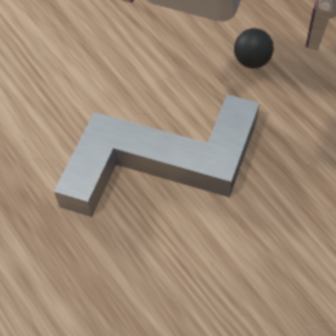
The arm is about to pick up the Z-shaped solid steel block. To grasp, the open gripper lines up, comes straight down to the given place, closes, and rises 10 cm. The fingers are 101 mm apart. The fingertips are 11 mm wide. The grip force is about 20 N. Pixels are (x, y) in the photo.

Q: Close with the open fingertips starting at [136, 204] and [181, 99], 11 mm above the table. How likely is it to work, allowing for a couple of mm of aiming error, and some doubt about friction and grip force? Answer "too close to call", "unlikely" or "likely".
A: likely
